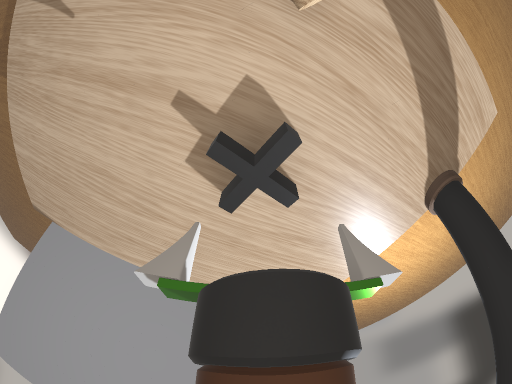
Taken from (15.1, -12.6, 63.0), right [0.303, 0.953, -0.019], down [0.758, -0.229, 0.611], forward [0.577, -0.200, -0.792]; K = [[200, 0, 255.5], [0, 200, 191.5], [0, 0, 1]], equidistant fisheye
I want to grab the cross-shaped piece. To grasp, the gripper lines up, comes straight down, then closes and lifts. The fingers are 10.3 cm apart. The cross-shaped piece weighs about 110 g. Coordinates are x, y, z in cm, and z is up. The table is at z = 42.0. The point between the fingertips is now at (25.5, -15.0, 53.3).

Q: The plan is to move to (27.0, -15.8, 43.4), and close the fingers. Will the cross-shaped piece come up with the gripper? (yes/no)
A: yes

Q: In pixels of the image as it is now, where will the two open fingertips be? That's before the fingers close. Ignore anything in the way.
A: (219, 171) and (307, 173)

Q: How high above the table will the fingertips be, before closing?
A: 1.4 cm
